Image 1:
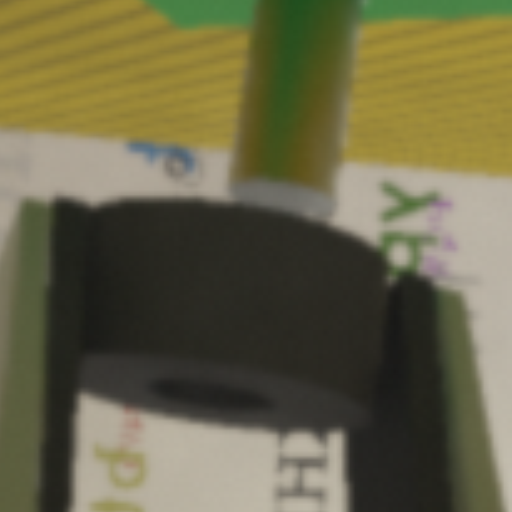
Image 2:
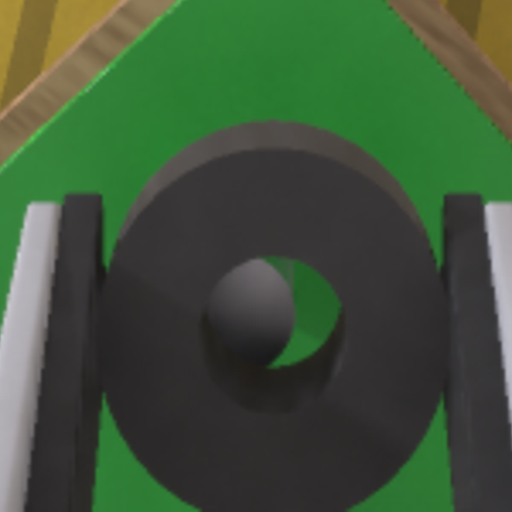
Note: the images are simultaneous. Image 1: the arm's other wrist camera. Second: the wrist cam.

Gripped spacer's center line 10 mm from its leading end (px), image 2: [273, 333]
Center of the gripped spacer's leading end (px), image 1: [233, 243]
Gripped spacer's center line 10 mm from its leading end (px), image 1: [210, 391]
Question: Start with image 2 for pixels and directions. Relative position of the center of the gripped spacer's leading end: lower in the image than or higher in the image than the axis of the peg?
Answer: Higher
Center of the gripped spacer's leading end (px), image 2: [273, 293]
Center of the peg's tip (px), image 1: [281, 198]
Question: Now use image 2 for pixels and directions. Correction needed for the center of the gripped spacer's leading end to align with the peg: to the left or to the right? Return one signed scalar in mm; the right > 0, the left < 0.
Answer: -2
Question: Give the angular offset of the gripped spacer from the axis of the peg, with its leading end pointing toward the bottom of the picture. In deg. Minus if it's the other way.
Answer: 1
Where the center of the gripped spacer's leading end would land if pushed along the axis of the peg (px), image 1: [240, 198]
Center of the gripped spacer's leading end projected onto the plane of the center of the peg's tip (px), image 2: [273, 280]
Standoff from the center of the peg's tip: 3 mm
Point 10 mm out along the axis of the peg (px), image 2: [236, 357]
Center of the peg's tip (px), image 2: [238, 314]
